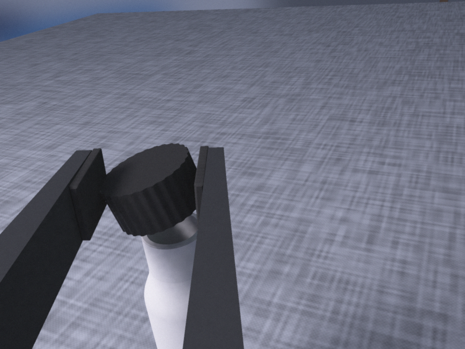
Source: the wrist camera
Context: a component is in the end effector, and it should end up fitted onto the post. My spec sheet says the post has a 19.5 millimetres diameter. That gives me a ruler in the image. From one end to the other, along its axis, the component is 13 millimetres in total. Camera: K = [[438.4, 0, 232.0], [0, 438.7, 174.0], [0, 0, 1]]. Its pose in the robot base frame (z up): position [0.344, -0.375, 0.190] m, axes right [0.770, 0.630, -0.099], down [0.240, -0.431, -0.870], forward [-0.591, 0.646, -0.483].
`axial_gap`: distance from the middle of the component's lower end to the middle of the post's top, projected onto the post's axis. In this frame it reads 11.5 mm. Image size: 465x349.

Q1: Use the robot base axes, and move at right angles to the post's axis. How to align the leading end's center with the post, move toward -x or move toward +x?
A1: -x
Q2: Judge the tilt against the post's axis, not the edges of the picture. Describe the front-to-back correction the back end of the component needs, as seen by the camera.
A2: Leaning toward the camera
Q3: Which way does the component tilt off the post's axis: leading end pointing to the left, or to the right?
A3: right
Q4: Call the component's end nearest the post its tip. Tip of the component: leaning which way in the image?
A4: Right
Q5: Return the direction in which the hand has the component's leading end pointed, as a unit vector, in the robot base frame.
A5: [0.19, 0.15, -0.97]
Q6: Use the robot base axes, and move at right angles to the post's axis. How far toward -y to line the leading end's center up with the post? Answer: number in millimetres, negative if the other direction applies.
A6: -4.2
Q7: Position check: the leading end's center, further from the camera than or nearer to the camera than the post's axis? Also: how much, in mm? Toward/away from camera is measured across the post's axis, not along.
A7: nearer, 5.2 mm
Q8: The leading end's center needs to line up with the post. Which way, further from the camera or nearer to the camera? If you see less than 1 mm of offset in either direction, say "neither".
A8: further
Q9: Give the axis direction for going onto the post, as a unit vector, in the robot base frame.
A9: [0.00, 0.00, -1.00]
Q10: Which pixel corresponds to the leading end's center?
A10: (163, 206)
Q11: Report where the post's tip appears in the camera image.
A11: (172, 227)
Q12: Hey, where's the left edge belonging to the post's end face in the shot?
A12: (140, 235)
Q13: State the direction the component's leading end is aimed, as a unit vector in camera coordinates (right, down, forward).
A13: [0.33, 0.82, 0.46]
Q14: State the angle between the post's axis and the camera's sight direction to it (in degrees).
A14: 56 degrees
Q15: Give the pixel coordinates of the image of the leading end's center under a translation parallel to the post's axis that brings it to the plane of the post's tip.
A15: (170, 238)
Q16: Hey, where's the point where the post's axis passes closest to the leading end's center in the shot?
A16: (166, 195)
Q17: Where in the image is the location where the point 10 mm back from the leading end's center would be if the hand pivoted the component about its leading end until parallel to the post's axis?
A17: (156, 175)
